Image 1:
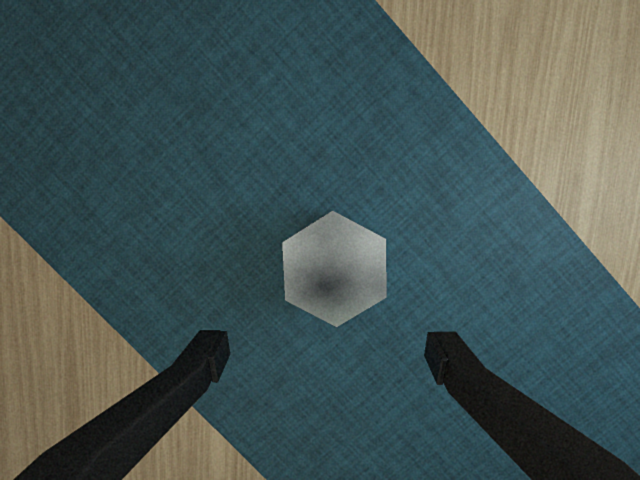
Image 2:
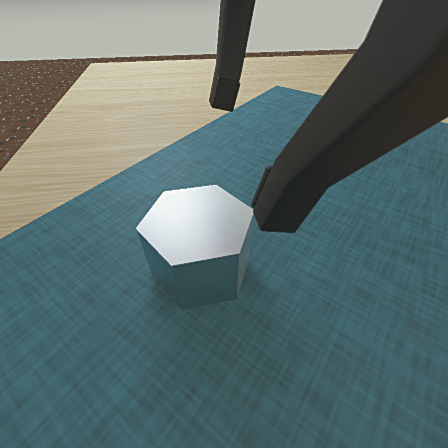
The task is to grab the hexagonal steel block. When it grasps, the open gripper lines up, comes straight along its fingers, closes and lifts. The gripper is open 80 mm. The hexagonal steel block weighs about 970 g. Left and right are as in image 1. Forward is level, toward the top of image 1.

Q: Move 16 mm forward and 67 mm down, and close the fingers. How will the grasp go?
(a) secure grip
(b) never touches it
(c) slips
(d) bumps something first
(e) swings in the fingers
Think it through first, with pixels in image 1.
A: Open fingertips: (264, 270) and (388, 271)
Their height above the table: 21 mm
Way in: clear.
The fingers overlap it by 25 mm from their tips.
Width at the pads: 57 mm
Once gripped, the pads press on it head-on.
Weight: about 970 g
Center of mass: (333, 263)
The pads can hold that.
Answer: a

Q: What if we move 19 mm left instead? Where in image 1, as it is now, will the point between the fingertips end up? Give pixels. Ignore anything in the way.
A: (279, 342)

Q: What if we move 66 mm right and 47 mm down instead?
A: (441, 305)
